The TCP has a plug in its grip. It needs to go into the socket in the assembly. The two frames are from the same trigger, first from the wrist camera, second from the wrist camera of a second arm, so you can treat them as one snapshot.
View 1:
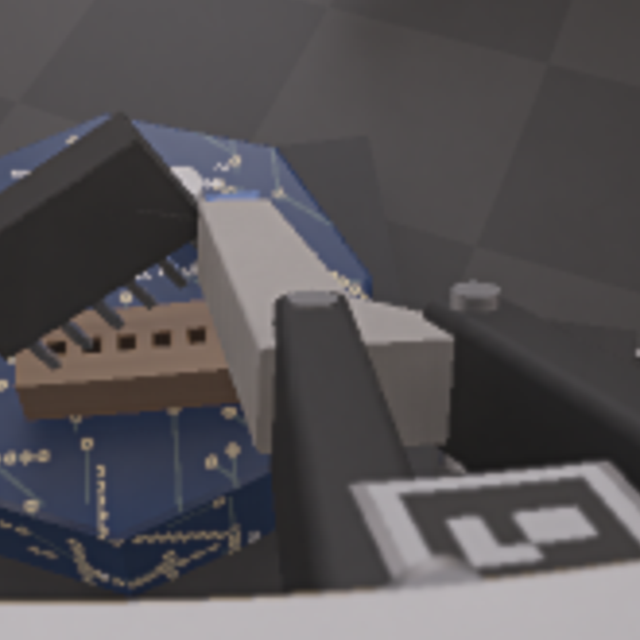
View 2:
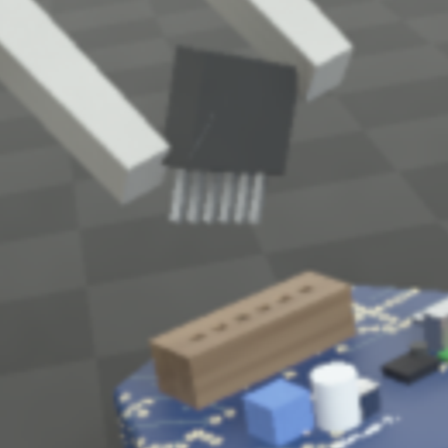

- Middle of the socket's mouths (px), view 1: (144, 340)
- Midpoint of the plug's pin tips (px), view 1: (135, 314)
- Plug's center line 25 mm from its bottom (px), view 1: (37, 216)
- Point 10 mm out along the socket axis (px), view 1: (137, 302)
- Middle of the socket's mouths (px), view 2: (251, 312)
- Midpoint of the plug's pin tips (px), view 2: (217, 221)
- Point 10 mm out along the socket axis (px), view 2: (244, 261)
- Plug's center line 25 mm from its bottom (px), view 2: (238, 81)
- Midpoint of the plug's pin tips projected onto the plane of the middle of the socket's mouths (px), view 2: (230, 305)
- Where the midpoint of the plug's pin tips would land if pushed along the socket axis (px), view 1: (147, 377)
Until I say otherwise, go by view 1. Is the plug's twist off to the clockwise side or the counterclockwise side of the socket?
counterclockwise
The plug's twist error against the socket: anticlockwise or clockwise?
The twist error is anticlockwise.
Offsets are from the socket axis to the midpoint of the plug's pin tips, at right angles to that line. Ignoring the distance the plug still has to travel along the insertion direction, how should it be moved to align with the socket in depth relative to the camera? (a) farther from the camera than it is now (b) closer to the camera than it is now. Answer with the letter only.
a
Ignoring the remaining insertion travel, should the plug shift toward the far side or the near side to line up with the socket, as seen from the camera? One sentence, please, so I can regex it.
It should shift toward the far side.
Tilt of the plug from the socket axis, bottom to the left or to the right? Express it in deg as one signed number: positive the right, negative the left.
+22
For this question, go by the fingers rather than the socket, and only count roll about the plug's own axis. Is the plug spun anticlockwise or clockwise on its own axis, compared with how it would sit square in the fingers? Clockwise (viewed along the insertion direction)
Anticlockwise
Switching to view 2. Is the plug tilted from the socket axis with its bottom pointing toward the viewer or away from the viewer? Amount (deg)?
Toward, 14 degrees
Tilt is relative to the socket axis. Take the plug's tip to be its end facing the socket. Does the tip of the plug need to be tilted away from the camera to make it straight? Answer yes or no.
yes
